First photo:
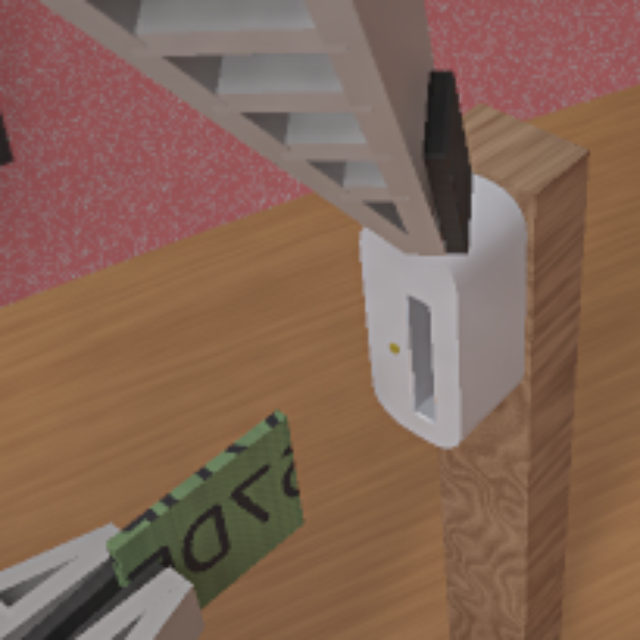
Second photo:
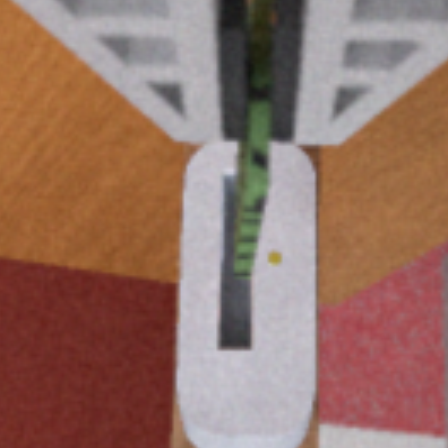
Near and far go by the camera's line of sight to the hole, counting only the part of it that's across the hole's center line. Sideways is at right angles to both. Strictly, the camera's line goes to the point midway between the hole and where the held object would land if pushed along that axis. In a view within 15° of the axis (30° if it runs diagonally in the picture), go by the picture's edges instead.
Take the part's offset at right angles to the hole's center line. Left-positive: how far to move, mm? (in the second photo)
1.1 mm
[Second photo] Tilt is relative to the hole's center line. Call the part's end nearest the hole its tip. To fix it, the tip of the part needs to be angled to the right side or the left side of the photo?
It needs to be angled to the right side.
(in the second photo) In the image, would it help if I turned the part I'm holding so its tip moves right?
Yes
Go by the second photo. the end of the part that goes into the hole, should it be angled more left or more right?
right
